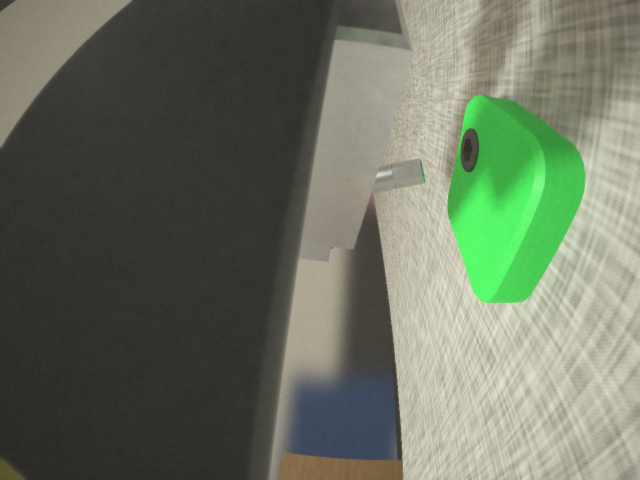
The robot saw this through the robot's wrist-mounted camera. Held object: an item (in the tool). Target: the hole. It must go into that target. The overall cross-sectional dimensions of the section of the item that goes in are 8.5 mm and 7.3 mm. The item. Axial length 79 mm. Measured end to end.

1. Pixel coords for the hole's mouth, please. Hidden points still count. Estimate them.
(467, 150)
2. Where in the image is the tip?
(423, 170)
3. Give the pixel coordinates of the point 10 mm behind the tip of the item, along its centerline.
(393, 176)
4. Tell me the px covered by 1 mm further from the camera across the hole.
1.0
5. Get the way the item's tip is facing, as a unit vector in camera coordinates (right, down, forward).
[0.92, -0.16, -0.36]
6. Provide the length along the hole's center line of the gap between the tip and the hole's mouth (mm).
16.4 mm
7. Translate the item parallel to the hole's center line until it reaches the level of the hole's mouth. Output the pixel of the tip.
(469, 175)
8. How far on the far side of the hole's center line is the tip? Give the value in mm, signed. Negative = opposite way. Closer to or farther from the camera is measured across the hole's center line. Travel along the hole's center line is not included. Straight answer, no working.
-3.5
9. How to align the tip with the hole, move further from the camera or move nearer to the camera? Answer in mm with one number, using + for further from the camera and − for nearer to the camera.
3.5
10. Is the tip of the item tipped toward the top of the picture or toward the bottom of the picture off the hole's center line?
up
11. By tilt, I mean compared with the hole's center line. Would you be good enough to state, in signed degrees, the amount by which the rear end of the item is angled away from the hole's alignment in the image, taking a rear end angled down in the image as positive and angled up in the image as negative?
+15.9°
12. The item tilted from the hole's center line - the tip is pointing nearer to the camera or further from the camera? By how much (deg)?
nearer, 11.9°
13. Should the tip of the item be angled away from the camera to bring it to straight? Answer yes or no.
yes
